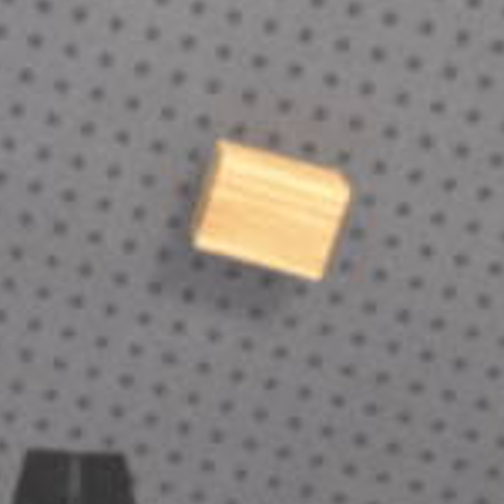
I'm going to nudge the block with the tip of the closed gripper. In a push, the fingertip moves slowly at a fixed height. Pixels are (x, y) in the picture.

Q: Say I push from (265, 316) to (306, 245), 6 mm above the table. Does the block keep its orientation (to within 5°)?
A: No
